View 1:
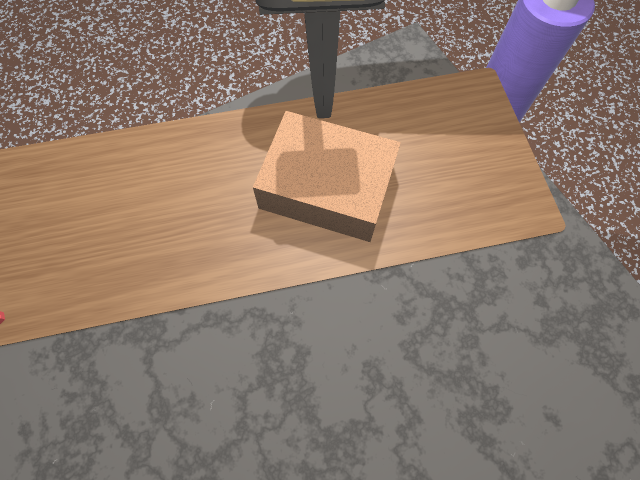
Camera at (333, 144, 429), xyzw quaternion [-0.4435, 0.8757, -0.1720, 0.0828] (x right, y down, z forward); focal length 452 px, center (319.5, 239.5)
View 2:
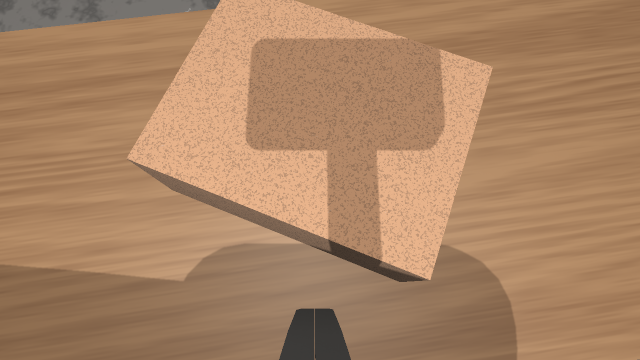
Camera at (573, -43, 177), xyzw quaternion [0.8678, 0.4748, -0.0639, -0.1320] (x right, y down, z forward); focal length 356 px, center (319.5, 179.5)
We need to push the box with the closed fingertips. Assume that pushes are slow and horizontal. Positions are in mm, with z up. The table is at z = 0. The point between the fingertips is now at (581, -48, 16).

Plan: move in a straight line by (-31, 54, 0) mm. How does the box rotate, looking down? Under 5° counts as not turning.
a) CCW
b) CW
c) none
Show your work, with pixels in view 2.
The push goes from (314, 312) to (375, 186).
In view 2, it goes mostly up.
The center of mass is at (318, 134). Projected to the push's height, it's at (318, 140).
The push's line passes right of the center of mass.
Pushing up, right of the center of mass, turns it counterclockwise.
Answer: a

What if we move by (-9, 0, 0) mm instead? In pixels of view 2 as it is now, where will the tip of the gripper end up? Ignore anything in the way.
(303, 293)

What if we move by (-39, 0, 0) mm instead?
(268, 235)

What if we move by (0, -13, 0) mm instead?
(289, 329)
